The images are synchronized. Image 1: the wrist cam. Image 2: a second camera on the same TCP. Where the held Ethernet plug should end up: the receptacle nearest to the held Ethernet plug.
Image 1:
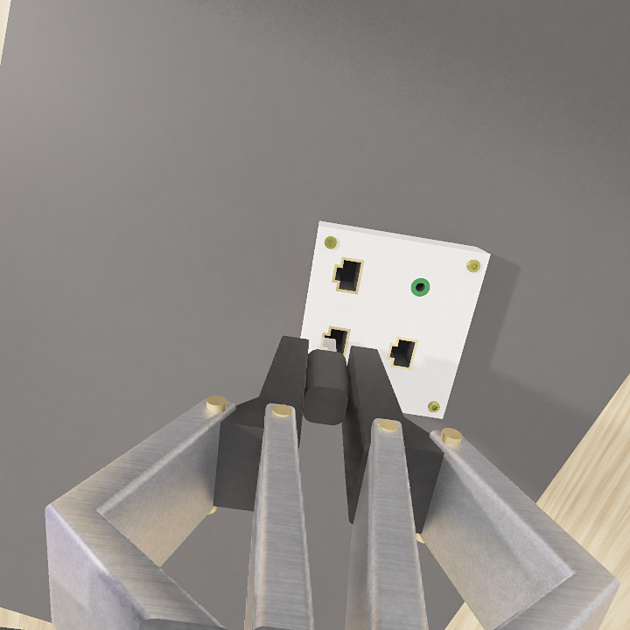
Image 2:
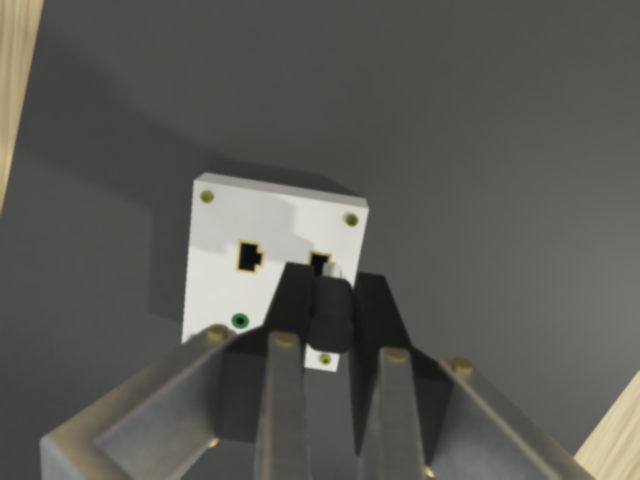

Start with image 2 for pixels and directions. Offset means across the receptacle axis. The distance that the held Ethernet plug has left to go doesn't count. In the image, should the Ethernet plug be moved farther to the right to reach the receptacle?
No
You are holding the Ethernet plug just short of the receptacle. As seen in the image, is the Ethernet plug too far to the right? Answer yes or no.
Yes
